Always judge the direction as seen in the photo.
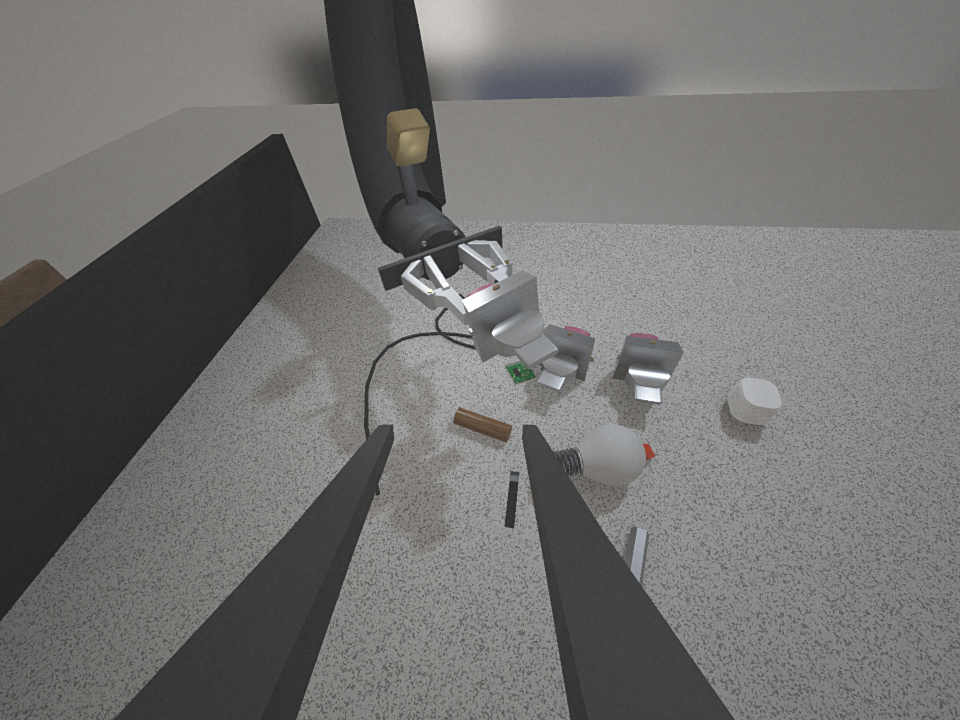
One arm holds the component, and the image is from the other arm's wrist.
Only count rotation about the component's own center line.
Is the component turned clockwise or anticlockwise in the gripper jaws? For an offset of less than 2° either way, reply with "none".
anticlockwise
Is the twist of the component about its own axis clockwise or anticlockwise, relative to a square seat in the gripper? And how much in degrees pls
anticlockwise, 6°
